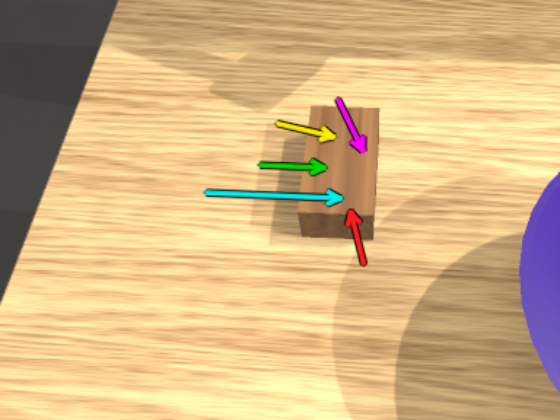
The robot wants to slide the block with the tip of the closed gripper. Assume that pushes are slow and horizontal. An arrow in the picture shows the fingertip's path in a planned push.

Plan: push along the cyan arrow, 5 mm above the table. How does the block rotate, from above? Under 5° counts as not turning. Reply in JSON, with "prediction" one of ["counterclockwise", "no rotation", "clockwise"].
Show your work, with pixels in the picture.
The push goes from [207, 192] to [339, 198].
In the picture, it goes mostly right.
The center of mass is at [341, 171]. Projected to the push's height, it's at [342, 178].
The push's line passes below the center of mass.
Pushing right, below the center of mass, turns it counterclockwise.
Answer: {"prediction": "counterclockwise"}
